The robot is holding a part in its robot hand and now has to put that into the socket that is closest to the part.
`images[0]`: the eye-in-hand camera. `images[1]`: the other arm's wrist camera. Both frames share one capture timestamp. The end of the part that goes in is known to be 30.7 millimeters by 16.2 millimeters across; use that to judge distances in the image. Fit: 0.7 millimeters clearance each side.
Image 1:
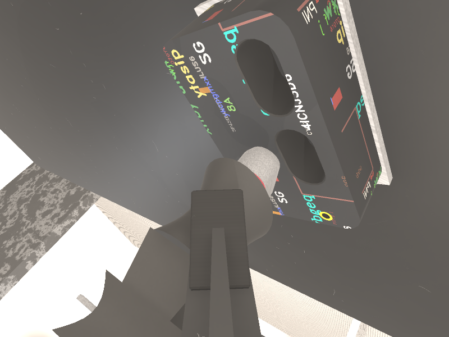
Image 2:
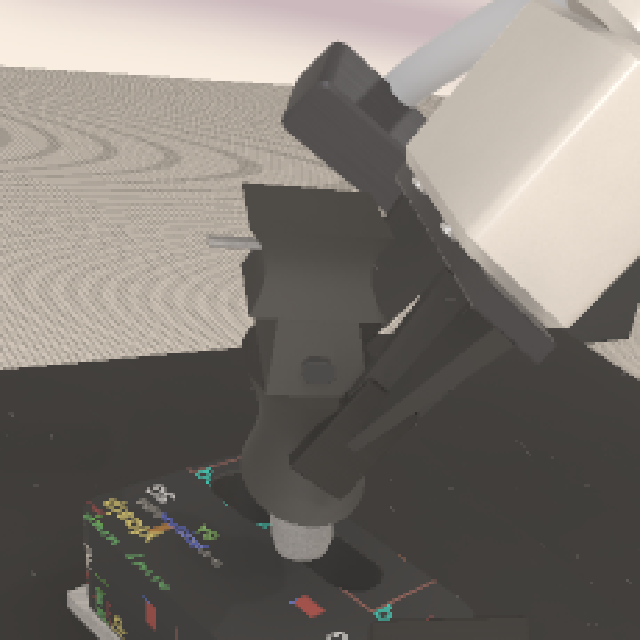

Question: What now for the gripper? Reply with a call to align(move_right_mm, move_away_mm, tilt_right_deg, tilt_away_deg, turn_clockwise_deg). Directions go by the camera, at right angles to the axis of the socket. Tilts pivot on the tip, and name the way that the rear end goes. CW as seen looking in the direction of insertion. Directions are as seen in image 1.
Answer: align(11.2, -4.7, 2, 0, -33)
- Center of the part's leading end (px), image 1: (263, 167)
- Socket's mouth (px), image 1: (300, 159)
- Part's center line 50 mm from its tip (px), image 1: (193, 261)
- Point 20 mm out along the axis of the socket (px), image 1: (279, 193)
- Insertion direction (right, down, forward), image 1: [0.54, -0.70, 0.47]
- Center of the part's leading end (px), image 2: (299, 533)
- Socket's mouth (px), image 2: (335, 559)
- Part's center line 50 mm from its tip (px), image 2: (307, 370)
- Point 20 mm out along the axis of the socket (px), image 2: (342, 502)
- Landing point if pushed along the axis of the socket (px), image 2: (296, 564)
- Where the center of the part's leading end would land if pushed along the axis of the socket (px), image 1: (274, 150)
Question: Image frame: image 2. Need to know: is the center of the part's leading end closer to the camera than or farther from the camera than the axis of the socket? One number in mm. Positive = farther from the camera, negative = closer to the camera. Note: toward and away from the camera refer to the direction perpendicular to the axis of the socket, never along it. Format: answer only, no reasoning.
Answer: -5
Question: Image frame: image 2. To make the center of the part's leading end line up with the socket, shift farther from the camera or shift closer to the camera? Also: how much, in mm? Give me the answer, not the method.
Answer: Farther, 5 mm
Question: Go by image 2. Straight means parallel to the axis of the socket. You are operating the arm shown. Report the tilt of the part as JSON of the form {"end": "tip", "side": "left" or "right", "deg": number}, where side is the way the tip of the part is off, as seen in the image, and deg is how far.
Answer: {"end": "tip", "side": "right", "deg": 2}
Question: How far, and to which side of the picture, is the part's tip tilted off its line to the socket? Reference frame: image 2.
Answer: 2° to the right
